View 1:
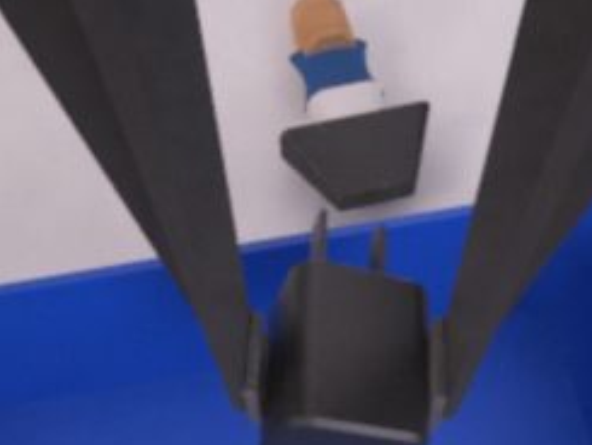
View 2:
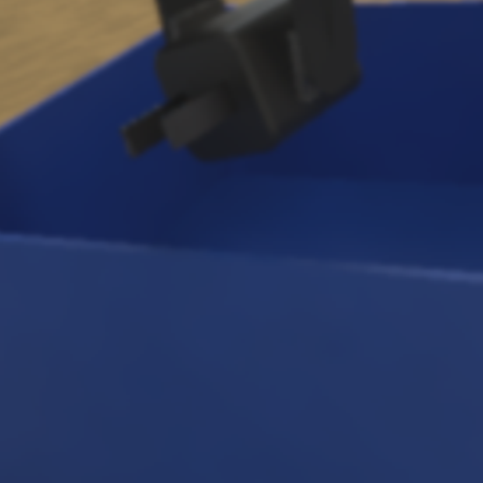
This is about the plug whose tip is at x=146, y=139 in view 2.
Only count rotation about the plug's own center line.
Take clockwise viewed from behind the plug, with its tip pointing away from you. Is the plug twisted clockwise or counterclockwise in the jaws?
clockwise
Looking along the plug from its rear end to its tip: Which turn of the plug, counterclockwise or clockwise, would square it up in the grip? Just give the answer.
counterclockwise
